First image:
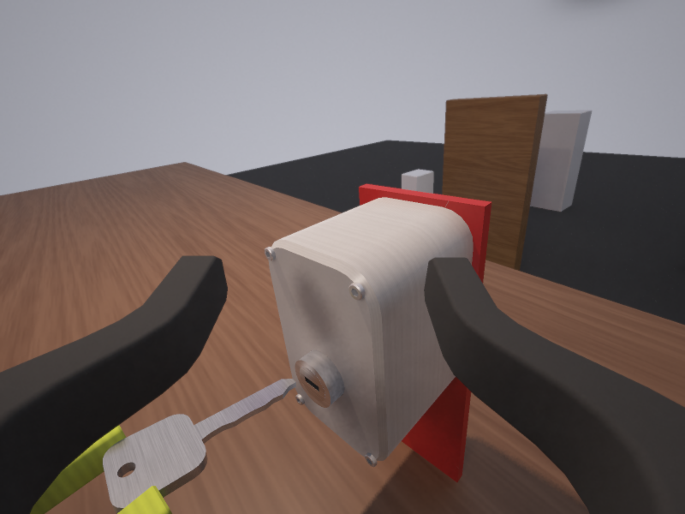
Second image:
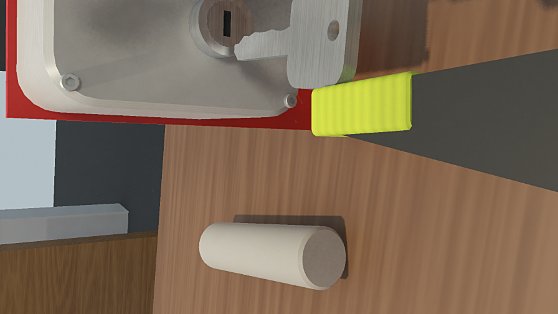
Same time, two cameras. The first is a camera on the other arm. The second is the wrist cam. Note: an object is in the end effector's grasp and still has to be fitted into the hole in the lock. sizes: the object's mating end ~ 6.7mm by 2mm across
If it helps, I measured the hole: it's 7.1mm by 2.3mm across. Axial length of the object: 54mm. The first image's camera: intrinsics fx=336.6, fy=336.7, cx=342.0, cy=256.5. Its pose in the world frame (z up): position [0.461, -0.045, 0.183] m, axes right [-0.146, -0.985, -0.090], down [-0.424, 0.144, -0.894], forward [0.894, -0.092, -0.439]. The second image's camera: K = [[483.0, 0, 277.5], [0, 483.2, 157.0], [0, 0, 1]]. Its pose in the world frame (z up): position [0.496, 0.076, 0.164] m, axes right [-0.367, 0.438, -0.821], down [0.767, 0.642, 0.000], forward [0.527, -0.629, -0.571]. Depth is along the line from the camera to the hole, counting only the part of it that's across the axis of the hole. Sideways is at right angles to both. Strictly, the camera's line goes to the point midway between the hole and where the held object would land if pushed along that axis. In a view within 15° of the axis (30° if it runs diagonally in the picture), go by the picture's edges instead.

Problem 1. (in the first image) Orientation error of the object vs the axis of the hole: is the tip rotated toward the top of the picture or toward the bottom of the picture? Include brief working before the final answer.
Tip at (294, 382)
50 mm back along its center line: (125, 475)
If it were straight, that would be at (136, 502)
The difference has a component of 28.8 px toward the top of the picture
At about 4.13 px/mm, that's 28.8 / 4.13 = 7.0 mm
Its tail end leans asin(7.0 / 50) = 8° that way, so its tip points toward the bottom of the picture
Final answer: down
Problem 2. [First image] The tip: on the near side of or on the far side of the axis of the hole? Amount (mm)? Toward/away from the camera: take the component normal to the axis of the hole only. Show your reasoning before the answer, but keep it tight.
The first image: tip at (294, 382), hole at (312, 383)
The second image: tip at (237, 48), hole at (227, 23)
Let g be the gap along the axis, d the offset away from the first image's camera, and s the offset downward in the first image
s ≈ -3.8 mm
In the first image it looks 4.4 mm out along the axis: 0.92 g + 0.38 d + 0.01 s = 4.4
In the second image it looks 7.3 mm across the axis (down is positive): 0.91 d - 0.41 s = 7.3
Solving: g = 2.2 mm, d = 6.3 mm
Final answer: far side, 6.3 mm
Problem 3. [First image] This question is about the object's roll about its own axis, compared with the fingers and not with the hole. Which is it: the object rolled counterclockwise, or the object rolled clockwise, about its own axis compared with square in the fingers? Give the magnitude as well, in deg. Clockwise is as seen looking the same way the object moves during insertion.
clockwise, 1°
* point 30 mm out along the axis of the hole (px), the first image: (228, 450)
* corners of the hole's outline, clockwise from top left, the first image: (304, 376), (318, 386), (319, 392), (305, 381)
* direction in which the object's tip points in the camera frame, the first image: [0.76, -0.24, 0.61]
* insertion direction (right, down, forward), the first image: [0.70, -0.37, 0.61]
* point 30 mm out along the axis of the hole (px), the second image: (290, 0)
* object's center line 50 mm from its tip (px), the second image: (341, 31)
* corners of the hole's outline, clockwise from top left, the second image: (223, 10), (231, 11), (230, 37), (223, 35)
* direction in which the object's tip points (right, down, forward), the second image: [-0.46, -0.13, 0.88]
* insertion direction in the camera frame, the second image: [-0.57, -0.05, 0.82]
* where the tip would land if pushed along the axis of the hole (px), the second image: (233, 50)
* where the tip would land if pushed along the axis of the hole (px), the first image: (299, 378)
